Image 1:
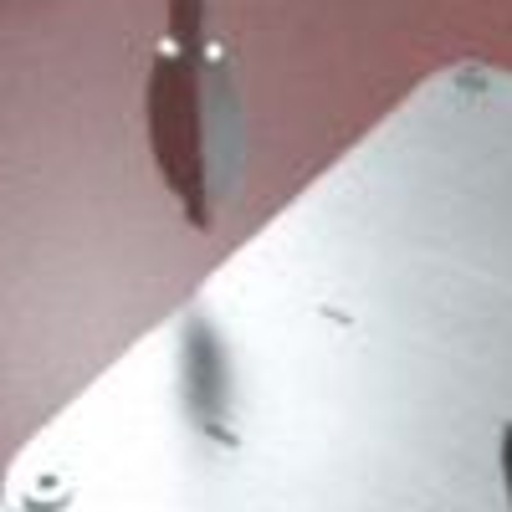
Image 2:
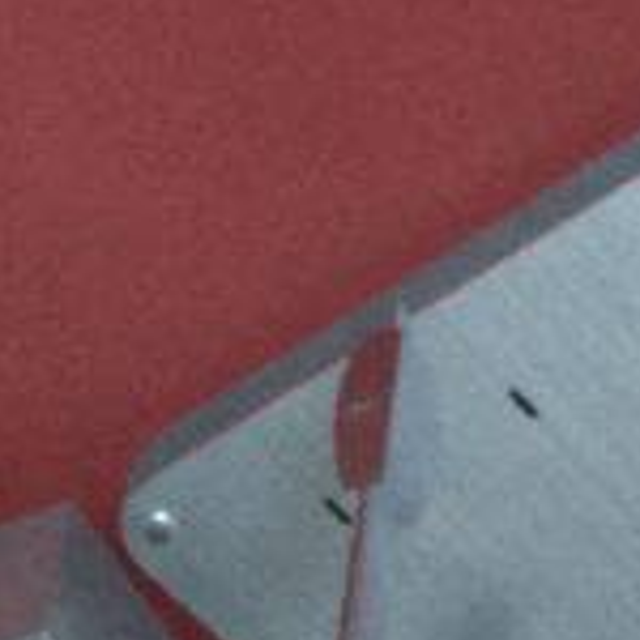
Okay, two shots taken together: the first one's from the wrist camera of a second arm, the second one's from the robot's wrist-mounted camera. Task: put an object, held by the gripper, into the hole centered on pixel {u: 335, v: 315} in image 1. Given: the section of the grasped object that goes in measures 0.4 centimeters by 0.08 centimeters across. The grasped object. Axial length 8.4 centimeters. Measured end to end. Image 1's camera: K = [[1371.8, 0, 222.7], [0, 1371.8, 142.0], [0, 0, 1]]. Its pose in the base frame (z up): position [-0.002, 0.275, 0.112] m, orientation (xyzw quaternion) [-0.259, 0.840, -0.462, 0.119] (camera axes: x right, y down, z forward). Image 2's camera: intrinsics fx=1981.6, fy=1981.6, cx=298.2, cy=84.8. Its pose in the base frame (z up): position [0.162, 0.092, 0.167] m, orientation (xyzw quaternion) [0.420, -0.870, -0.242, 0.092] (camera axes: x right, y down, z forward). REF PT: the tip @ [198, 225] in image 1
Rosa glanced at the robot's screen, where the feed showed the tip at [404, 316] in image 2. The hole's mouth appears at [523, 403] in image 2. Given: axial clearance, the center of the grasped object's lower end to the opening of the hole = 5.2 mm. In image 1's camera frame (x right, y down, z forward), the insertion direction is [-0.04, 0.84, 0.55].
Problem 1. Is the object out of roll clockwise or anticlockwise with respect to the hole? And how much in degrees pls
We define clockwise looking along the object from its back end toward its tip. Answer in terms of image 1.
Unclear from this view: somewhere between 35° clockwise and 4° clockwise. I'd look again from closer, or from another side.
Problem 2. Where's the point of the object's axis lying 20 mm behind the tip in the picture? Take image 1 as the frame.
[192, 92]
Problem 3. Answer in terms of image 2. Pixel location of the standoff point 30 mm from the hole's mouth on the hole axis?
[541, 618]
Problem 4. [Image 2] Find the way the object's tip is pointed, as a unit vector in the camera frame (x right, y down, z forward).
[0.13, -0.55, 0.83]
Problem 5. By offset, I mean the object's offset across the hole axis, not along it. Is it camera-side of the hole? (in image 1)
No.
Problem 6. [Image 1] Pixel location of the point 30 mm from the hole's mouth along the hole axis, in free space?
[358, 97]
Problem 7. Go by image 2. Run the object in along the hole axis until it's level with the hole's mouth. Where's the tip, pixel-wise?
[404, 285]
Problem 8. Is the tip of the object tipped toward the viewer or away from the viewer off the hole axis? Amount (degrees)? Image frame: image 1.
away, 5°
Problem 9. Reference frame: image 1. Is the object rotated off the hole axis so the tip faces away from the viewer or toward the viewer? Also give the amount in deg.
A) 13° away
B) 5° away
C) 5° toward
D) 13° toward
B
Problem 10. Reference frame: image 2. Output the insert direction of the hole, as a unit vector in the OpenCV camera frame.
[0.04, -0.50, 0.87]
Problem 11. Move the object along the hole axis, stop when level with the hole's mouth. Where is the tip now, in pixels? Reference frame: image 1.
[197, 259]
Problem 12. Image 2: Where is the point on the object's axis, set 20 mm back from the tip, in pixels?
[384, 462]
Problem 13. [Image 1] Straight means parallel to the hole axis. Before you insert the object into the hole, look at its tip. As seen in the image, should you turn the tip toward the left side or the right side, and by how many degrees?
The left side, 3 degrees
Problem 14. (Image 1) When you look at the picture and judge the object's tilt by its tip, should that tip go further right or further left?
The tip should go further left.
